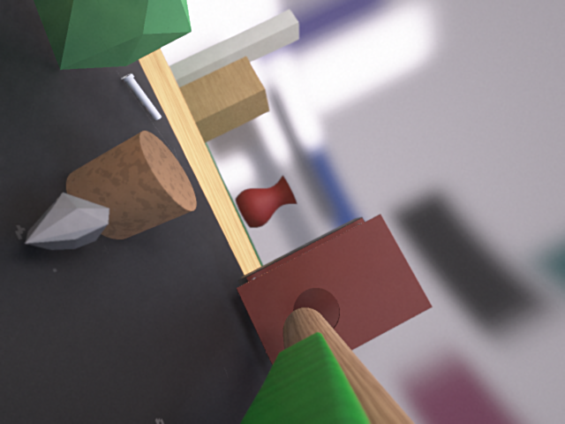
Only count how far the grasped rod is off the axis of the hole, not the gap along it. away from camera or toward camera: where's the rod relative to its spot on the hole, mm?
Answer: away from camera, 2.1 mm
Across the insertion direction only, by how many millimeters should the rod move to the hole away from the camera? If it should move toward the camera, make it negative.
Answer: -2.1 mm
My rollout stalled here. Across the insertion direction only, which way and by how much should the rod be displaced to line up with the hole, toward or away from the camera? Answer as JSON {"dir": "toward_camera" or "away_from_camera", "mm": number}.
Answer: {"dir": "toward_camera", "mm": 2.1}
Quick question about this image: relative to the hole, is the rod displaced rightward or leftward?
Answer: It's displaced leftward.
